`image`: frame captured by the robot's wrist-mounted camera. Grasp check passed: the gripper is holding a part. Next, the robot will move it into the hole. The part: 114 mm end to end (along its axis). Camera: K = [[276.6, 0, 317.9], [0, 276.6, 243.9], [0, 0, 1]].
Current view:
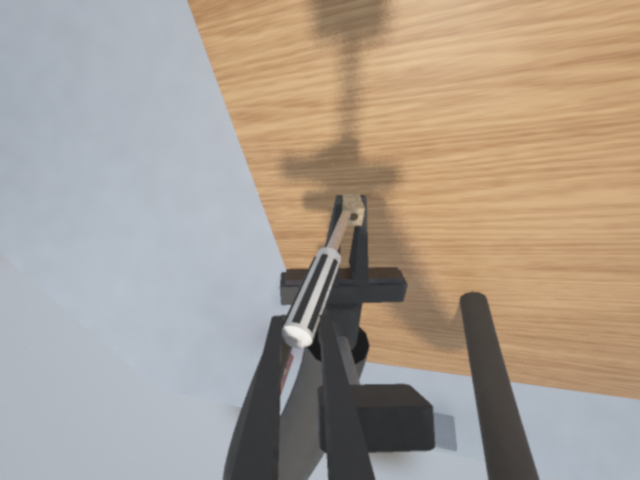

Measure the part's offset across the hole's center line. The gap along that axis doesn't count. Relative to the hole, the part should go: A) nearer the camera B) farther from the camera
B

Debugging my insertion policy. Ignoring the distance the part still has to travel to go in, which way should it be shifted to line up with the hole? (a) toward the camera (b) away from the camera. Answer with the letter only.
b

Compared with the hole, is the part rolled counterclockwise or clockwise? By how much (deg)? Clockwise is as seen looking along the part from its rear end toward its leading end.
Can't tell exactly from this view: probably between 12° clockwise and 19° counterclockwise. A closer look or another angle would help.

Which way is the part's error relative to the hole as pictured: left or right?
Left

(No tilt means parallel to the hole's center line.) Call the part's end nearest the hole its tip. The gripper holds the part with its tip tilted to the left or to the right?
The tip is tilted to the right.

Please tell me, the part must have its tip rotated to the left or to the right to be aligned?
To the left.

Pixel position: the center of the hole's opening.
[353, 217]

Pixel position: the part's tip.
[346, 213]

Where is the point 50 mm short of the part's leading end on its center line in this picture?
[329, 254]

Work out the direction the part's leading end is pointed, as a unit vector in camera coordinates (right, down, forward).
[0.29, -0.60, 0.75]

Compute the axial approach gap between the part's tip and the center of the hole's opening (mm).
2 mm

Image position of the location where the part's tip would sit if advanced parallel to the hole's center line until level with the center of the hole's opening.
[346, 211]

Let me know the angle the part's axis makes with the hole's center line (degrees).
20°
